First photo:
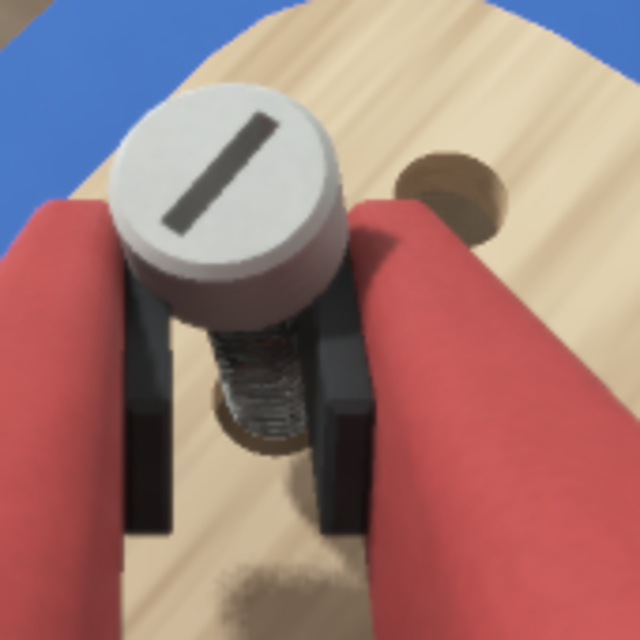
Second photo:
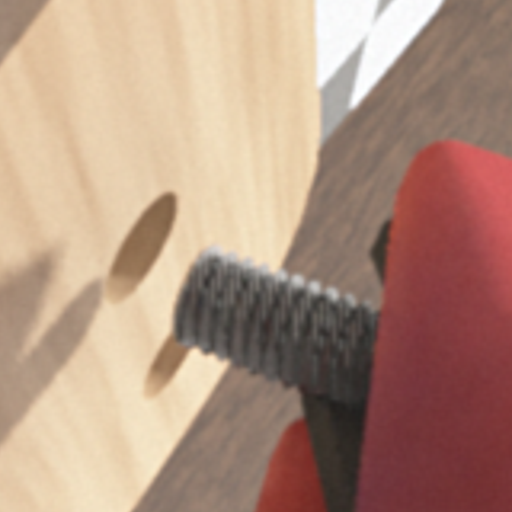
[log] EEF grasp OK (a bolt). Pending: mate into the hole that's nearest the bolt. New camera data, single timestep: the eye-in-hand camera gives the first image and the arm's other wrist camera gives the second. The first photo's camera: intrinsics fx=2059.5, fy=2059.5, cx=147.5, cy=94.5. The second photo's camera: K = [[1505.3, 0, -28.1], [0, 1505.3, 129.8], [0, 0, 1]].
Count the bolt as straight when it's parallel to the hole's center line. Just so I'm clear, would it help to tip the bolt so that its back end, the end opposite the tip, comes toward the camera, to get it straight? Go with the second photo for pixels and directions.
No
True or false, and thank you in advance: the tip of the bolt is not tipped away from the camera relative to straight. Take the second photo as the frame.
False
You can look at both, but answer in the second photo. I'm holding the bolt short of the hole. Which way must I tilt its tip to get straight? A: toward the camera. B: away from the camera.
A
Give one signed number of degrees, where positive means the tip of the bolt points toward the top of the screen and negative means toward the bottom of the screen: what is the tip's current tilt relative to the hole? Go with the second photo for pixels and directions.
-9
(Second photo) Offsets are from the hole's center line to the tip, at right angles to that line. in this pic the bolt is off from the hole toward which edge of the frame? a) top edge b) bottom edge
b
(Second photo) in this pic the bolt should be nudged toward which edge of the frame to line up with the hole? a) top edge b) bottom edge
a
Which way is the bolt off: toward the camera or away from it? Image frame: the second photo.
Toward the camera, 1.7 mm.
